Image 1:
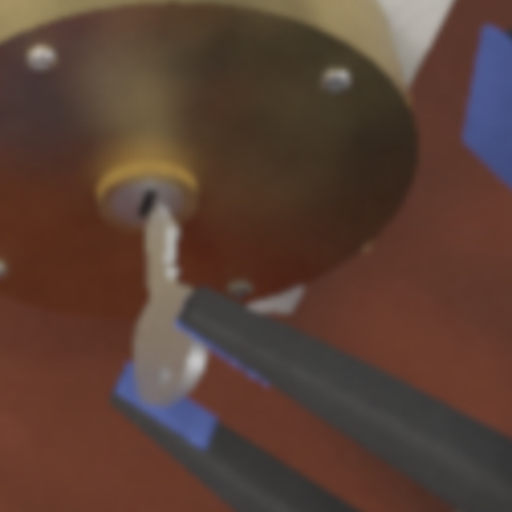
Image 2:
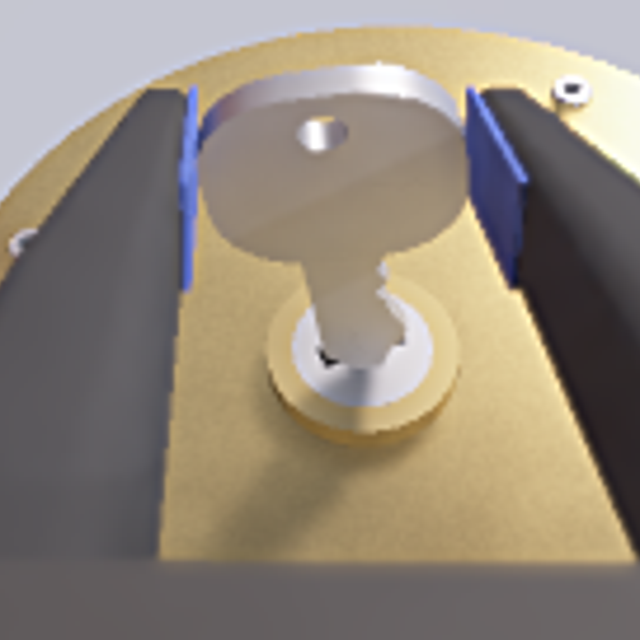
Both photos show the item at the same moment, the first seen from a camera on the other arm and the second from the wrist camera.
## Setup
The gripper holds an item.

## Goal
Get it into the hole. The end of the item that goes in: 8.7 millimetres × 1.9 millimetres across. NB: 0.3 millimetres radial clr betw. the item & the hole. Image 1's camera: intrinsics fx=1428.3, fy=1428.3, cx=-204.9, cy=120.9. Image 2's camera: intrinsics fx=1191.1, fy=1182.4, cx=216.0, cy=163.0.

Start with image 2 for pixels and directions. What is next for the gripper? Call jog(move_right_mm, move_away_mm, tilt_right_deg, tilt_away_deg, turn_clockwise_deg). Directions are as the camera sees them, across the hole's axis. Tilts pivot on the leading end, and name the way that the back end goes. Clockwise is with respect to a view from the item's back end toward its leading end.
jog(-0.8, 2.4, 5, 2, -17)
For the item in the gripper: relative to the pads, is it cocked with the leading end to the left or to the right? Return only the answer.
right
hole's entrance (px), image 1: [147, 203]
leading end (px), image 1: [159, 209]
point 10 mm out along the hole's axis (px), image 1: [151, 242]
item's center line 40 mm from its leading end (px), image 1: [171, 386]
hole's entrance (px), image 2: [361, 346]
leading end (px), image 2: [369, 359]
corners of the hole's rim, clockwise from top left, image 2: [316, 349], [398, 324], [407, 343], [324, 368]
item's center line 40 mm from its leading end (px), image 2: [319, 103]
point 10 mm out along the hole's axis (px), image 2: [361, 292]
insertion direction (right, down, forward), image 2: [0.10, 0.66, 0.75]
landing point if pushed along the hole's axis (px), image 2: [369, 365]
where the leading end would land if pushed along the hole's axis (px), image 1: [159, 204]
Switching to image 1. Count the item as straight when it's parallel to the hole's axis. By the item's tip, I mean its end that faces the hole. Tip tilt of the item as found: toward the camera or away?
As found, the tip is tilted 6° toward the camera.
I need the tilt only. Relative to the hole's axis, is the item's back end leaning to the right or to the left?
left
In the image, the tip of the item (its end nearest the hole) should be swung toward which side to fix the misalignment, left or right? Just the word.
left
